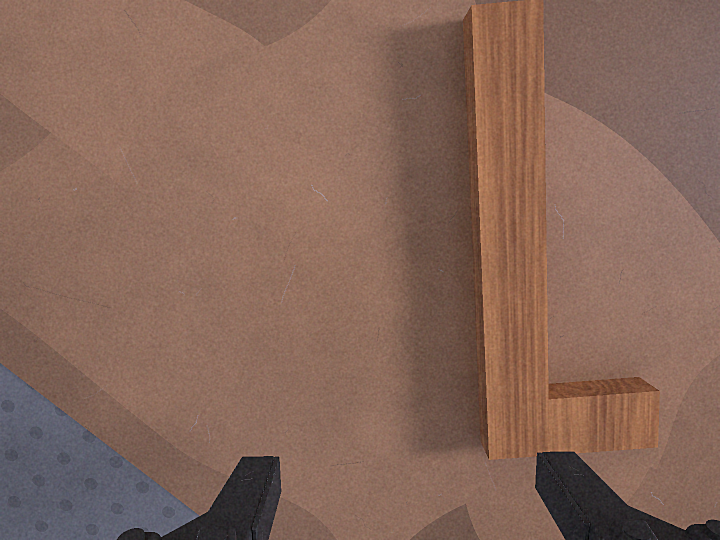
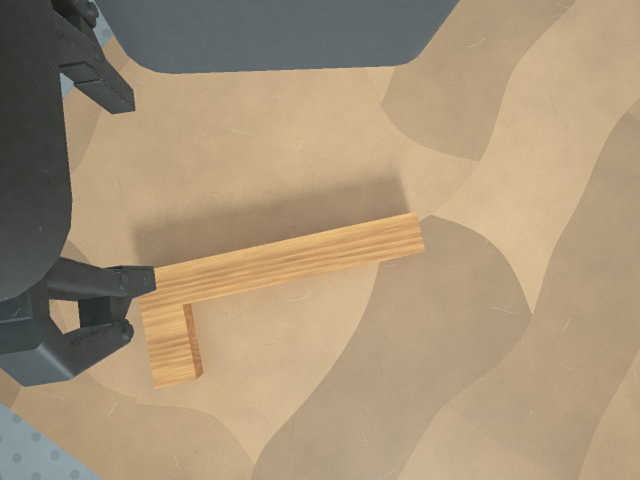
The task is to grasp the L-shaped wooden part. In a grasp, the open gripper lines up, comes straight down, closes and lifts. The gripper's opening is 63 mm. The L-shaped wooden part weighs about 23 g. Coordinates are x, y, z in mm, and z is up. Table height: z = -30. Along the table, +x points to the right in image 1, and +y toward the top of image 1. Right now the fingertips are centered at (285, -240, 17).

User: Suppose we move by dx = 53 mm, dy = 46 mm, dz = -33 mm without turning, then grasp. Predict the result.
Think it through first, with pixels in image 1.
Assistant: Open fingertips: (470, 269) and (680, 265)
Their height above the table: 14 mm
Way in: clear.
Between the pads: nothing. They close 3 mm short of it.
Answer: The fingers miss it, and close on air.

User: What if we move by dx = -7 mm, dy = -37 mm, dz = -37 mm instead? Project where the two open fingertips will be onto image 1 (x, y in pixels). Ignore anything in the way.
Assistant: (283, 505) and (466, 503)
